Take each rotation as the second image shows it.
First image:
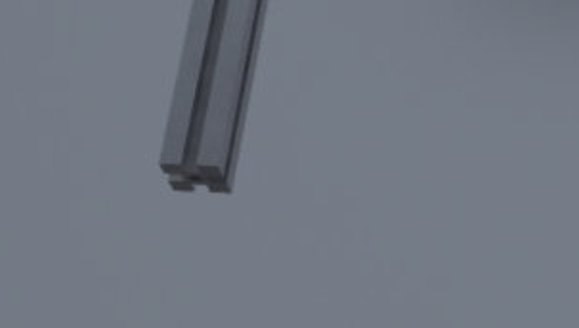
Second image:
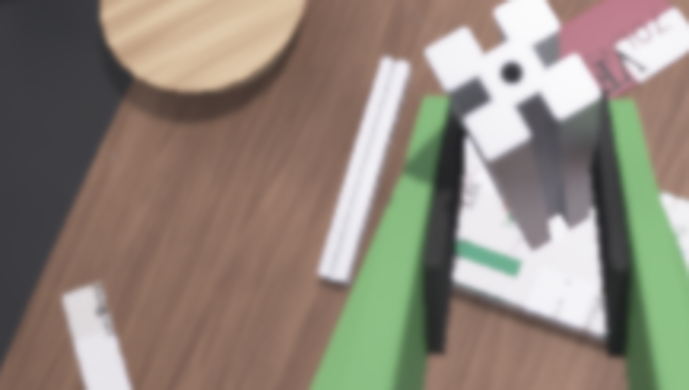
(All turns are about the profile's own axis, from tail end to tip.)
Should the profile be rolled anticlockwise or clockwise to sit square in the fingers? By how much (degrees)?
Clockwise, 31.2°
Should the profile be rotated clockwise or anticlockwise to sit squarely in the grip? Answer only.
Clockwise
